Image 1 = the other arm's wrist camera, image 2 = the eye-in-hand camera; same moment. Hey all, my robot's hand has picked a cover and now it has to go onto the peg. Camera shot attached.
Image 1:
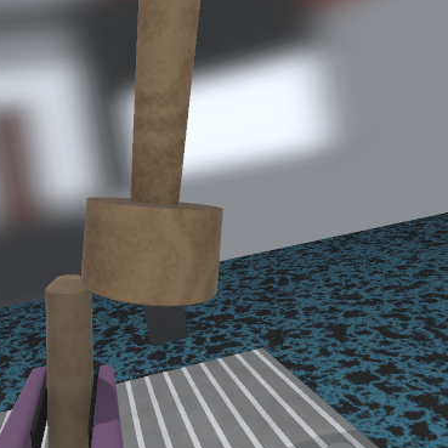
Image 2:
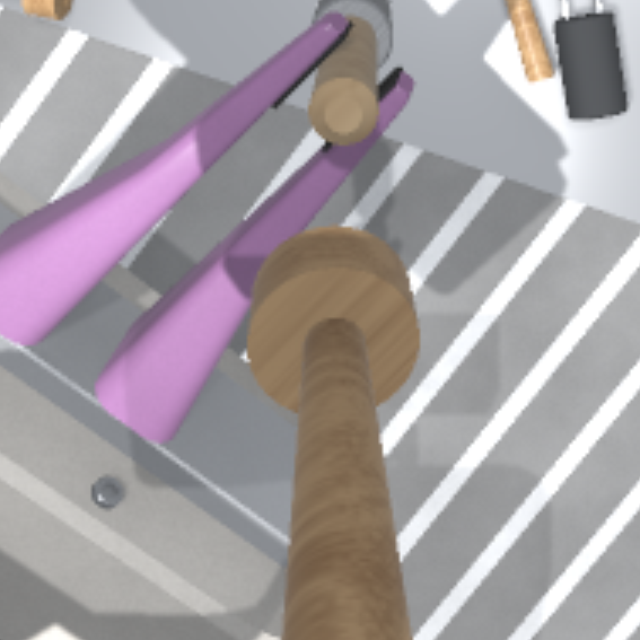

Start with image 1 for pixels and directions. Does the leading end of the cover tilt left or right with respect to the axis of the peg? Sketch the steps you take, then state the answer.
Leading end at (148, 285)
30 mm back along its center line: (163, 80)
If it were straight, that would be at (144, 80)
The difference has a component of 18.3 px right
At about 6.76 px/mm, that's 18.3 / 6.76 = 2.7 mm
Its tail end leans asin(2.7 / 30) = 5° that way, so its leading end points left
So: left
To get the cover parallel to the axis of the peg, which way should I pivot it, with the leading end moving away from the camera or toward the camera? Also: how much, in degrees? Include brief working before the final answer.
If it were straight, the cover would be seen about 76° from end-on
It's seen about 75° from end-on
Its tail end leans 76 - 75 = 1° toward the camera, so its leading end points away from the camera
So: toward, 1°
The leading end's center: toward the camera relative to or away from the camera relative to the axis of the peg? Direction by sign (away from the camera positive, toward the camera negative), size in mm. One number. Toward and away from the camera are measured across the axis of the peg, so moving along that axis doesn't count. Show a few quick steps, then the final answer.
Image 1: leading end at (148, 285), peg at (68, 277)
Image 2: leading end at (332, 296), peg at (343, 115)
Let g be the gap along the axis, d the offset away from image 1's camera, and s the offset to the right in image 1
s ≈ 13.1 mm
In image 1 it looks -1.7 mm out along the axis: 0.98 g + 0.21 d - 0.02 s = -1.7
In image 2 it looks 22.8 mm out along the axis: 0.23 g - 0.82 d + 0.52 s = 22.8
Solving: g = 2.6 mm, d = -18.8 mm
So: -18.8
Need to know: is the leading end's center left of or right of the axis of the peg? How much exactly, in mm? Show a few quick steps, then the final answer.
Leading end at (148, 285), peg at (68, 277)
Gap along the axis ≈ 2.5 mm
Pushed straight on, it lands at (148, 302)
Its miss has a component of 78.3 px right
Scale that way ≈ 5.97 px/mm
Offset = 78.3 / 5.97 = 13.1 mm
So: right, 13.1 mm
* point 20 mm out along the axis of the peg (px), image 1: (66, 172)
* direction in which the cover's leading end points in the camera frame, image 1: [-0.07, 1.00, 0.01]
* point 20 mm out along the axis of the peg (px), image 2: (338, 159)
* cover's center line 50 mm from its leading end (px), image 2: (344, 572)
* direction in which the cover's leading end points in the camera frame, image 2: [-0.18, -0.33, 0.93]
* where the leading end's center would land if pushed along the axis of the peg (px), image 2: (333, 289)
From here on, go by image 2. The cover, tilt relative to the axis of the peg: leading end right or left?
left
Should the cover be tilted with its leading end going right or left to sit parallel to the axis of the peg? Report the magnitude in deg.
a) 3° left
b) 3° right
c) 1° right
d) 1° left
b
